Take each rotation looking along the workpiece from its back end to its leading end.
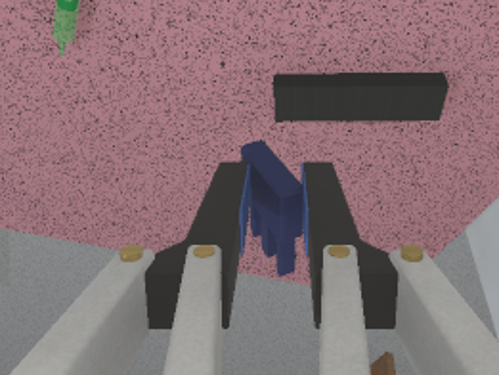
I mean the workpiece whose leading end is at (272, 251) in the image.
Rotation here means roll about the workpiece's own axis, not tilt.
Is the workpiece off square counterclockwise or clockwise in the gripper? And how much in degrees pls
counterclockwise, 27.6°
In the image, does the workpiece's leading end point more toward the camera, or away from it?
away
